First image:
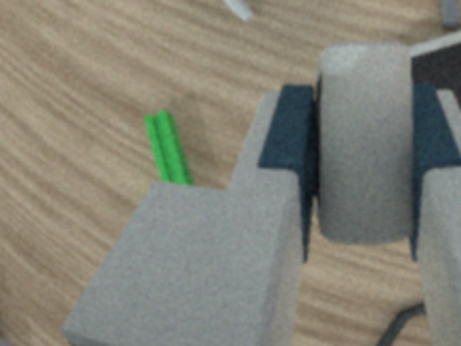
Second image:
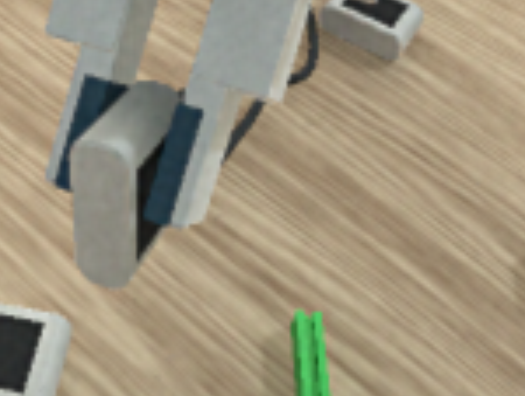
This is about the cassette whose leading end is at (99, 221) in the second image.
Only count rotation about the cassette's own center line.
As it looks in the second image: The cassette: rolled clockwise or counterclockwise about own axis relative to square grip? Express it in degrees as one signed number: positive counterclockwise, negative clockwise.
+6

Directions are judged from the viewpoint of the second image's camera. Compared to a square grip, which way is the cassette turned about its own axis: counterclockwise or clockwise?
counterclockwise

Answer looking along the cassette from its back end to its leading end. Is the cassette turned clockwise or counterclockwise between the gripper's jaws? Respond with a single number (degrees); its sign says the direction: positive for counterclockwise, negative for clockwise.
-6

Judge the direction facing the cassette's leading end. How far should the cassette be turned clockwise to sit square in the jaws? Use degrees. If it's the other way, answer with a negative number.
+6
